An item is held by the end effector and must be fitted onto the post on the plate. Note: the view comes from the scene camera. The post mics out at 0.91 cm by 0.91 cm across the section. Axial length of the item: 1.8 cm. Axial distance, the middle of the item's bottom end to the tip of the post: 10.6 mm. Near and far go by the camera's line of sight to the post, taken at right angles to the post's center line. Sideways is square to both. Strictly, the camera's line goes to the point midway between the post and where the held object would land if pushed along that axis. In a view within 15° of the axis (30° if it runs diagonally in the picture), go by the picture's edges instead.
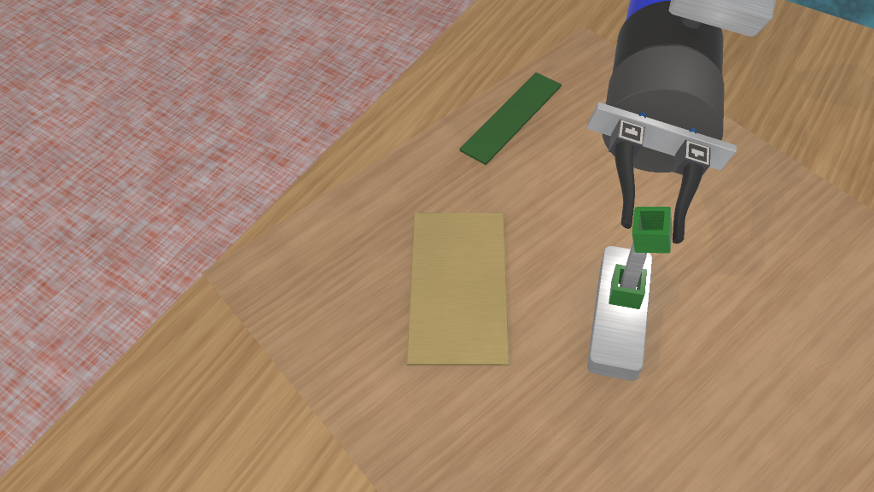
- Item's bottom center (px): [653, 239]
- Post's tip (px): [639, 248]
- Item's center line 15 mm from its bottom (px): [651, 223]
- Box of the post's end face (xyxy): [634, 243, 645, 253]
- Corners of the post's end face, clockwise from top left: [635, 243], [645, 245], [644, 253], [634, 251]
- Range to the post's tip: 47.3 cm
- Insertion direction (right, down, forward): [0.04, 0.58, 0.81]
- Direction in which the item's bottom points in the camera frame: [0.29, 0.59, 0.75]
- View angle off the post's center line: 37°
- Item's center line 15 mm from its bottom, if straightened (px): [658, 224]
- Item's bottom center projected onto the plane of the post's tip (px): [650, 249]
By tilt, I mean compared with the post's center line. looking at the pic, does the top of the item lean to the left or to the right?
left
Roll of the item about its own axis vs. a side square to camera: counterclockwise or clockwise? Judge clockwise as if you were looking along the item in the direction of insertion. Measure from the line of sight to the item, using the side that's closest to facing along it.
Clockwise
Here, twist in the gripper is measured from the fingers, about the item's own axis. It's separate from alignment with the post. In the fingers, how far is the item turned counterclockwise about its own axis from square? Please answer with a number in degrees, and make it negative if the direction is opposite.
0
